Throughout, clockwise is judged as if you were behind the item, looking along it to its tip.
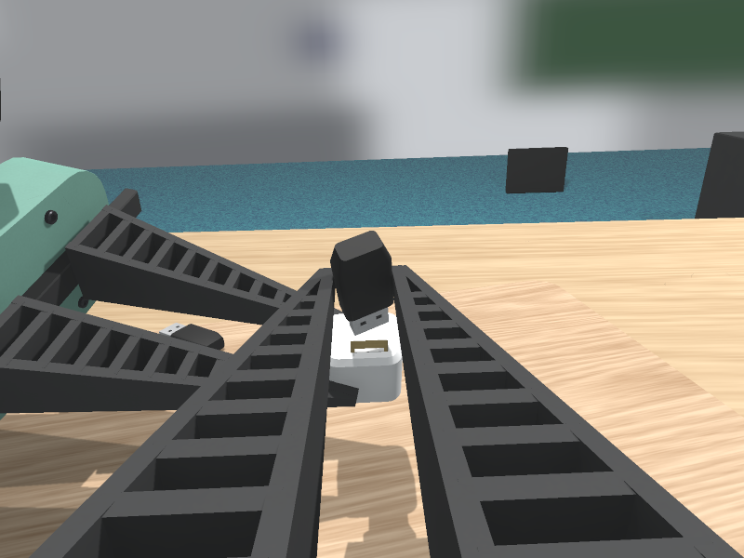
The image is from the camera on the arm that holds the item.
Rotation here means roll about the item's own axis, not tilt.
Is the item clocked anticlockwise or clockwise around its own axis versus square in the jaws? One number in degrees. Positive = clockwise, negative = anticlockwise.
-21.5
